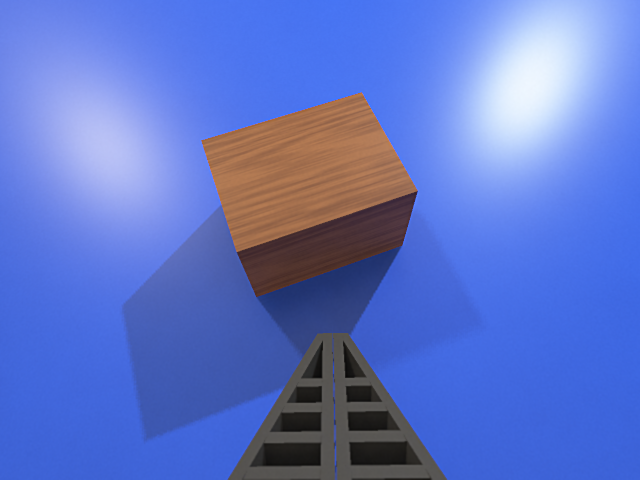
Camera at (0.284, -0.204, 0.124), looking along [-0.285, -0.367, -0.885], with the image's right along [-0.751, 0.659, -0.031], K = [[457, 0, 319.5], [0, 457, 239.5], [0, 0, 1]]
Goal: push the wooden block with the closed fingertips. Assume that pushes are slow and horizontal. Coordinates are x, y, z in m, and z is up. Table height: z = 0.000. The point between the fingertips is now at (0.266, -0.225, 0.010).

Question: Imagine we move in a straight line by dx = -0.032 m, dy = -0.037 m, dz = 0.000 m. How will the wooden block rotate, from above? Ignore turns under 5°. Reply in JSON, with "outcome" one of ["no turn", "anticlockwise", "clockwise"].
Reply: {"outcome": "anticlockwise"}
